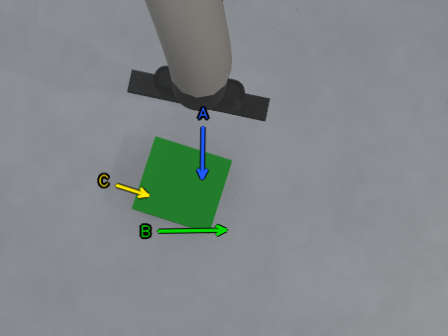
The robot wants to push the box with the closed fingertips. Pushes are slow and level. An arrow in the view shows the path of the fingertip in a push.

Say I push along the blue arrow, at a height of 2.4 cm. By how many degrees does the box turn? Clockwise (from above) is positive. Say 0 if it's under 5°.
12

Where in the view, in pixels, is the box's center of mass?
(182, 185)

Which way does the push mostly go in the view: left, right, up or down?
down

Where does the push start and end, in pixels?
From (203, 127) to (202, 177)
